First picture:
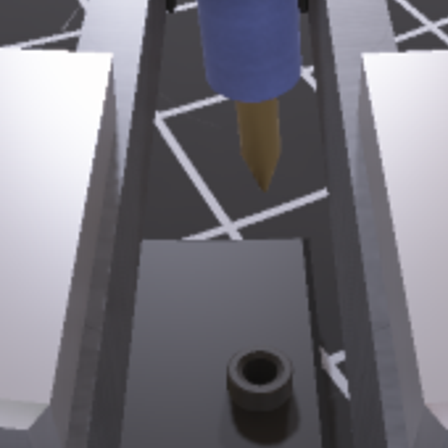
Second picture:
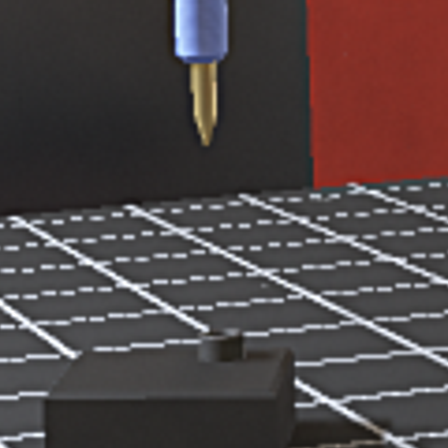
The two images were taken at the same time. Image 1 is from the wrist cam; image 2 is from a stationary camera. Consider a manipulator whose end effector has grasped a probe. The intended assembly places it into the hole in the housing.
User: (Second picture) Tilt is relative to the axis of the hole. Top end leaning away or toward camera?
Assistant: toward

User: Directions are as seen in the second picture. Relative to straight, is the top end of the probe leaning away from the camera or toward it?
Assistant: It leans 4 degrees toward the camera.

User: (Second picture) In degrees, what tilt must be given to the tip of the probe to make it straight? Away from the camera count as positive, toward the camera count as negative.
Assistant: -4°

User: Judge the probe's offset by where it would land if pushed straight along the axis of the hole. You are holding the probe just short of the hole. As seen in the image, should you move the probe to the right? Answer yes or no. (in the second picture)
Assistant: Yes
